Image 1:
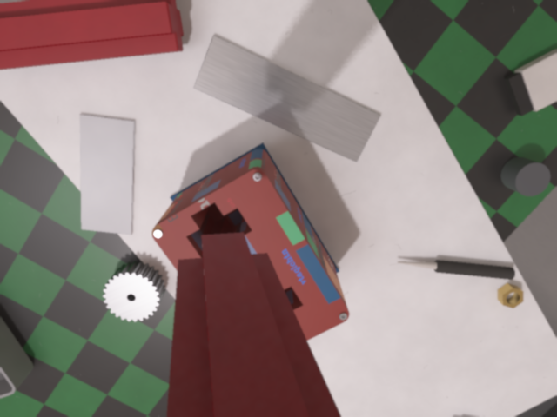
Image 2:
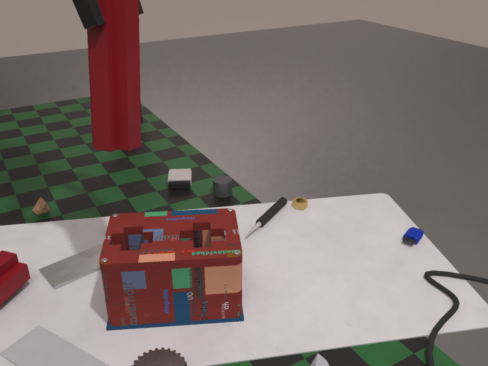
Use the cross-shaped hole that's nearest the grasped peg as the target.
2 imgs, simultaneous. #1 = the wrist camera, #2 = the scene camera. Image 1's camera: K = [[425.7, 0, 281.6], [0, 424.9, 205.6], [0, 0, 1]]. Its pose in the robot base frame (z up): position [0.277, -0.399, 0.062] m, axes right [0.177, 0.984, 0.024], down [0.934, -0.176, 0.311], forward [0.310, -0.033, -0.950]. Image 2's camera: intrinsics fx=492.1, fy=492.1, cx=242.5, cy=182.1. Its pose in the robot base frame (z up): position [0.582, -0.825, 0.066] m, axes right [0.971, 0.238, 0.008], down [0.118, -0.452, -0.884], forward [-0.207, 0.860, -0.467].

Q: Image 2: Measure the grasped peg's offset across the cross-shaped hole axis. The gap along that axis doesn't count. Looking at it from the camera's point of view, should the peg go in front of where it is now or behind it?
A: front

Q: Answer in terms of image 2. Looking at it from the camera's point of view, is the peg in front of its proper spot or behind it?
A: behind

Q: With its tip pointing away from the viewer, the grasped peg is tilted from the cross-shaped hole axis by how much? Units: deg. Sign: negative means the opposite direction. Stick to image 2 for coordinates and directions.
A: -9.3

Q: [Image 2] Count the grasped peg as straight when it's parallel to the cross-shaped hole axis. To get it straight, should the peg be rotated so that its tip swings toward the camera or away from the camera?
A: Away from the camera

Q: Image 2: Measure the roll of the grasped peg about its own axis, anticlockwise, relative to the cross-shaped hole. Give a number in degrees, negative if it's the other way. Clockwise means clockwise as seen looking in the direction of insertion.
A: -30.4

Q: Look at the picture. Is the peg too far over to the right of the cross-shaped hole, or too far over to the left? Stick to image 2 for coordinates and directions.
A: left

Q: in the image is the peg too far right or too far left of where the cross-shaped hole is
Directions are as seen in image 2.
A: too far left
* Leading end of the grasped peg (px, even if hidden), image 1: x=224, y=273
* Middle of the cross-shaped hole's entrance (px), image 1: x=219, y=233
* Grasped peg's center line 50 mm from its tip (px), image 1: x=234, y=331
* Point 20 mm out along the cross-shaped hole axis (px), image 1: x=215, y=245
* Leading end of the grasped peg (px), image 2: x=116, y=146
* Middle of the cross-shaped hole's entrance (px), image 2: x=131, y=238
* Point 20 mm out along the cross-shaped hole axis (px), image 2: x=129, y=221
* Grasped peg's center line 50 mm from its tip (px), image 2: x=115, y=93
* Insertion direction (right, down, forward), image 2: [-0.01, 0.88, 0.47]
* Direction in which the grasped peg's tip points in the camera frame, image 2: [-0.05, 0.95, 0.30]
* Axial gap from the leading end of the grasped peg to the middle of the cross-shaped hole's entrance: 91.2 mm
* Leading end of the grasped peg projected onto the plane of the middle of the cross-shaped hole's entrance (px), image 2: x=126, y=227
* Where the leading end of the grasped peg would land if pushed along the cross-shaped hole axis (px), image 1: x=238, y=212

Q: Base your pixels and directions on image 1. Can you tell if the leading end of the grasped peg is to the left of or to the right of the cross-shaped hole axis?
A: Right

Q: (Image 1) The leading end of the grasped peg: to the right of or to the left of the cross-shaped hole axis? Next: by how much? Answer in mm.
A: Right, 8.6 mm

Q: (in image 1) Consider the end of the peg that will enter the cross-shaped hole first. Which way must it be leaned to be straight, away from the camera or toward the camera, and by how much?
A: Toward the camera, 5.0°

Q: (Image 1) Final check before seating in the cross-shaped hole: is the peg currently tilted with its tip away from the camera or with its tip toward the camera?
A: It is tilted with its tip 5.0° away from the camera.
